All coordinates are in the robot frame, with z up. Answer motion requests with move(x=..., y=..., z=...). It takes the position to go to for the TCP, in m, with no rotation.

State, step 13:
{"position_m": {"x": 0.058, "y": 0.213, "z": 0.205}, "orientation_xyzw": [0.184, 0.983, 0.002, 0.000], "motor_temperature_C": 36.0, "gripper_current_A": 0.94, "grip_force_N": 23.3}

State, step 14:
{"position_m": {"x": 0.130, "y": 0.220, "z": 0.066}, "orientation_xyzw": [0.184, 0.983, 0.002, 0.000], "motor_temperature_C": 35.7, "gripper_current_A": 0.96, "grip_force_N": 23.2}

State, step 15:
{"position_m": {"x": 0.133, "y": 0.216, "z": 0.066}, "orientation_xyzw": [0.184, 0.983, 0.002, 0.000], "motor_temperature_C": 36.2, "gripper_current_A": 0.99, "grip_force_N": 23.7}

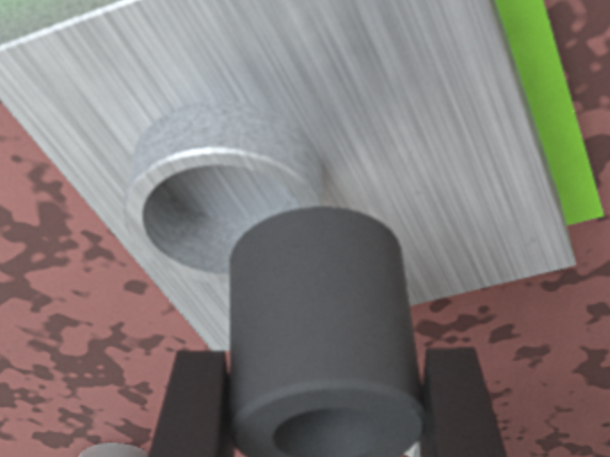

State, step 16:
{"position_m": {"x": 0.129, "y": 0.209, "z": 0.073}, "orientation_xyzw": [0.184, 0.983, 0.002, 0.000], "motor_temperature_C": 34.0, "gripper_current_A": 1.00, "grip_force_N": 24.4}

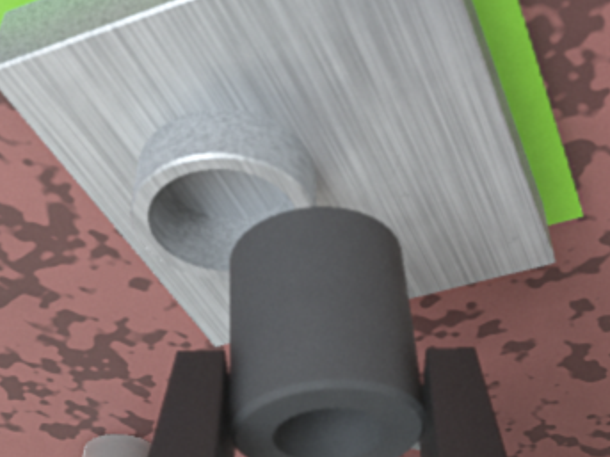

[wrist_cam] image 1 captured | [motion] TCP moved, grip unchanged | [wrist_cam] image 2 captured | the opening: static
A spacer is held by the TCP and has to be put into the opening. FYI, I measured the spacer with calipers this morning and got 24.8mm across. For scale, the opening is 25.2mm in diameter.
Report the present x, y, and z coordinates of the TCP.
{"x": 0.129, "y": 0.209, "z": 0.073}
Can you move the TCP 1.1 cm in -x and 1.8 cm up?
move(x=0.118, y=0.209, z=0.091)
